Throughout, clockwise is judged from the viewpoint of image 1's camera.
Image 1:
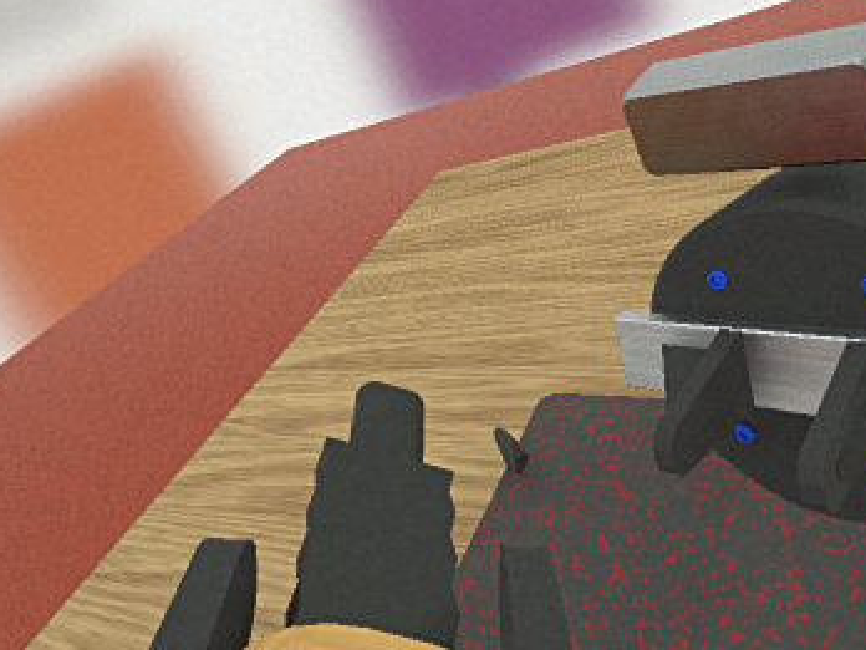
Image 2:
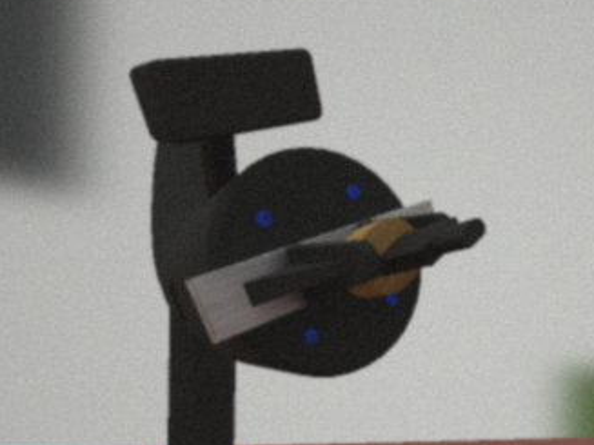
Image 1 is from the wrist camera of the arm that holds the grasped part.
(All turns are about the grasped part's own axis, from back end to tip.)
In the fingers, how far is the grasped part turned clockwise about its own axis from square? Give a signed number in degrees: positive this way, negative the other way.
+19

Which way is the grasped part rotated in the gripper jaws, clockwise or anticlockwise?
clockwise
